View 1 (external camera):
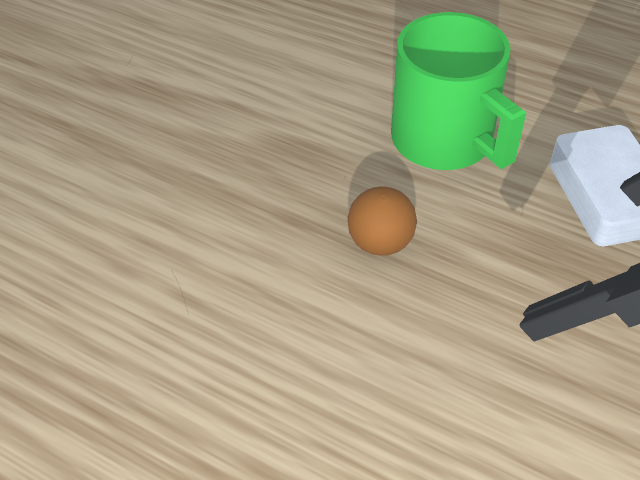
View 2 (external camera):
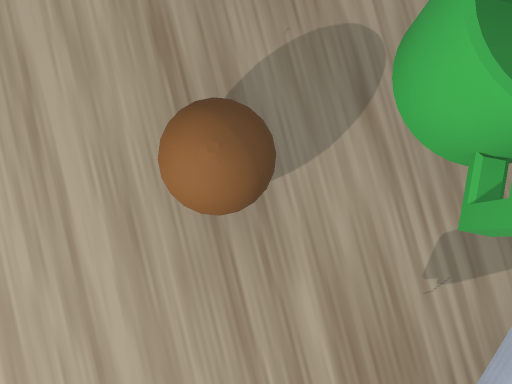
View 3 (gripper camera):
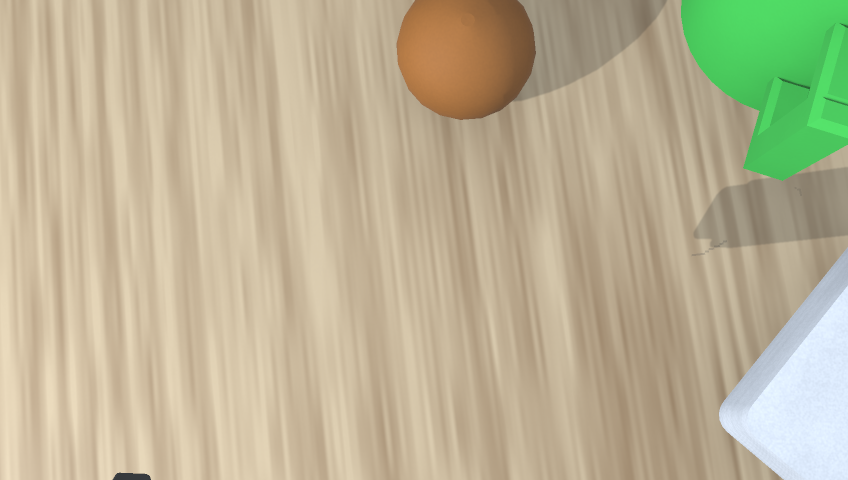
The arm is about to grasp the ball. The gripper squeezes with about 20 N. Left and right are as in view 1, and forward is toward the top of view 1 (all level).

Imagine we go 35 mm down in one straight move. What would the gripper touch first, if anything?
Nothing
